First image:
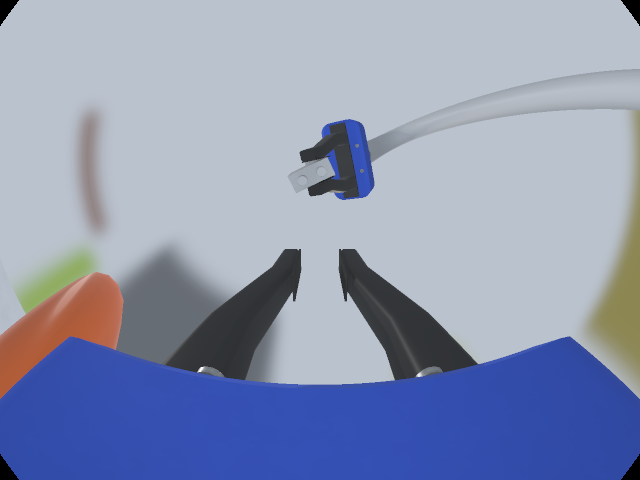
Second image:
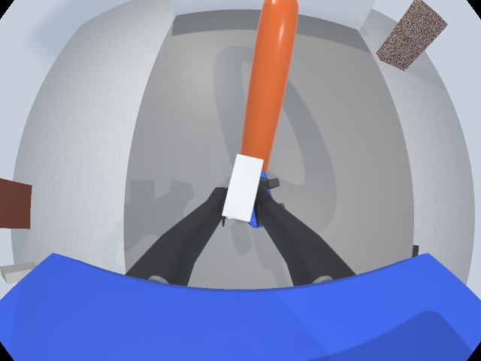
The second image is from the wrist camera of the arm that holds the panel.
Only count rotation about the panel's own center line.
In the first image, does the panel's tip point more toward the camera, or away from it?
toward

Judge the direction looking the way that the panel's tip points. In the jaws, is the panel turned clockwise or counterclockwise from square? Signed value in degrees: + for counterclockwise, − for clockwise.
-13

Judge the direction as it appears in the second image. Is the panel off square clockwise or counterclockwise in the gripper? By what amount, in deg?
clockwise, 13°

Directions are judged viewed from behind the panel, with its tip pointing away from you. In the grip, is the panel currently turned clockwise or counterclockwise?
clockwise
